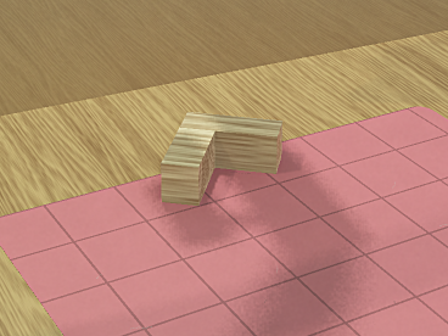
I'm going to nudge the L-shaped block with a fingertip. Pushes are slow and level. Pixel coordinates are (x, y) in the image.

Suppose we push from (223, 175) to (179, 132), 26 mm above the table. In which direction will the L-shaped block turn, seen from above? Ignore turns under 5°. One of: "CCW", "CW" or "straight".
CW
